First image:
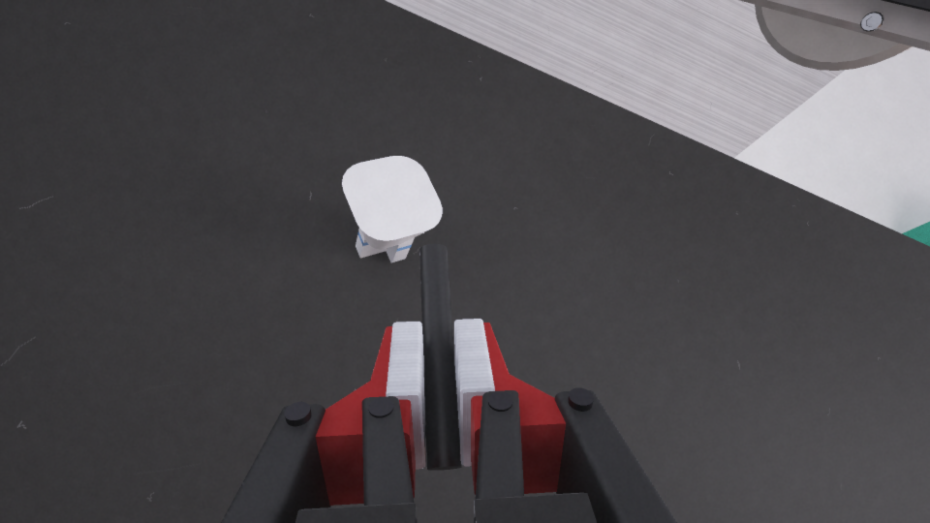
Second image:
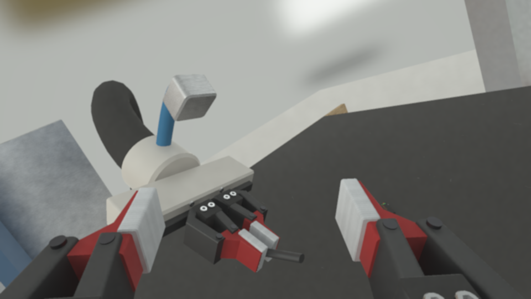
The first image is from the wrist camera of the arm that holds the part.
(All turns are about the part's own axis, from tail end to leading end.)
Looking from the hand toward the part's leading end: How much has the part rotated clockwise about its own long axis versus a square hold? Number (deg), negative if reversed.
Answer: 0

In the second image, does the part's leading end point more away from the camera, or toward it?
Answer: Toward
